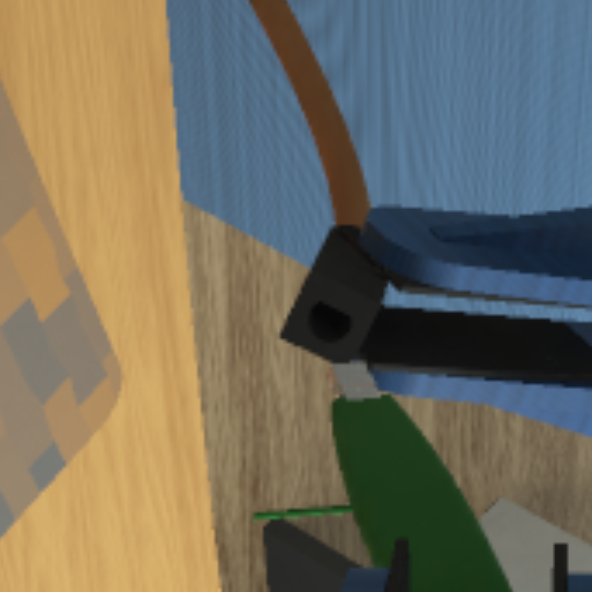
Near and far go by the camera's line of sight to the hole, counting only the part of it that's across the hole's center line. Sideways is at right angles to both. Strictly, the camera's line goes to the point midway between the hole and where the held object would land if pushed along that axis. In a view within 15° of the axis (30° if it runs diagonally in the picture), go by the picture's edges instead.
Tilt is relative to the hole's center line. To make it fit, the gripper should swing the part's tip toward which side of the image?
Right

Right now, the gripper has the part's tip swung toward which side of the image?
Left

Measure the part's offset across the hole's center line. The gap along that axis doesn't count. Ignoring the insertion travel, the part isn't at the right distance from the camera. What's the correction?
Bring it closer to the camera.

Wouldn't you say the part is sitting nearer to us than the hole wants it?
No

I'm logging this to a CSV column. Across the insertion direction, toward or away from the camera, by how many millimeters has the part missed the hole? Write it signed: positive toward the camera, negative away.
-1.5

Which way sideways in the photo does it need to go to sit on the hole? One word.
left

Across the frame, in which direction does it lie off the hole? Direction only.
right

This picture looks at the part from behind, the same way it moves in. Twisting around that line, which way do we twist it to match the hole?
Clockwise.

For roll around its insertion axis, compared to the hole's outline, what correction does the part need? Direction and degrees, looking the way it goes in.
Clockwise 26°

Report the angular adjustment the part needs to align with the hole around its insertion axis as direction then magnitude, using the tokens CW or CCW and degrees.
CW 26
